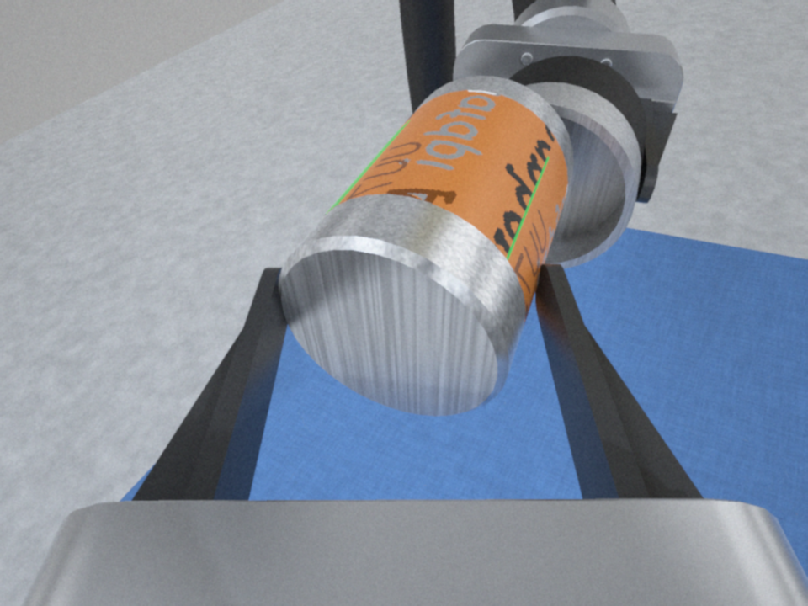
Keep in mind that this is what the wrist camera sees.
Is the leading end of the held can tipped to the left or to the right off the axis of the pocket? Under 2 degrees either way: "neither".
neither
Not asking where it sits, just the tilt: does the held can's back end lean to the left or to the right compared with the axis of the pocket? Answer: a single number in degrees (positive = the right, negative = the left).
1.3
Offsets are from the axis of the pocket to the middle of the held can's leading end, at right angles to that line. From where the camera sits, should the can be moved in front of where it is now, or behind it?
behind
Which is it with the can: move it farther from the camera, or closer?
Move it farther from the camera, 6 mm.
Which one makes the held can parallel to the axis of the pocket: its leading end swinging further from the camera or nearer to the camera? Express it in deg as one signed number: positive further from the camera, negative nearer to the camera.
1.3
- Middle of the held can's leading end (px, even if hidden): (486, 160)
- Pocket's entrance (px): (534, 196)
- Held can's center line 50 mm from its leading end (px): (438, 245)
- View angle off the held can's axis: 31.9 degrees
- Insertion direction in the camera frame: [0.40, -0.64, 0.65]
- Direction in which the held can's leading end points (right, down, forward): [0.38, -0.67, 0.64]
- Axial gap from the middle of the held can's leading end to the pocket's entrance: 3 mm
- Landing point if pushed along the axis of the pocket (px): (489, 156)
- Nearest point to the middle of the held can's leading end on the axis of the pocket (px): (532, 200)
